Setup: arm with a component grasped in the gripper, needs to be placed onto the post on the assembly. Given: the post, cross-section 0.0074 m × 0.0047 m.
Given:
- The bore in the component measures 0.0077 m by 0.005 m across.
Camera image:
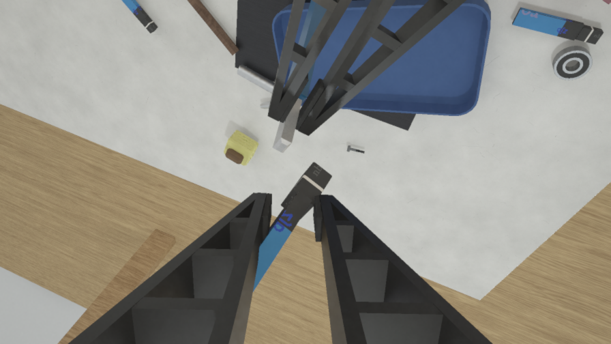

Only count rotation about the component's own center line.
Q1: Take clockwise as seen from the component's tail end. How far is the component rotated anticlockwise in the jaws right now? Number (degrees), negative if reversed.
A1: -26
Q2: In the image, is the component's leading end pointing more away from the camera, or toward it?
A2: Away
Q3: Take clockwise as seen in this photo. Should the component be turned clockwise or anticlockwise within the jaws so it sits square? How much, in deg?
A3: Anticlockwise, 26 degrees
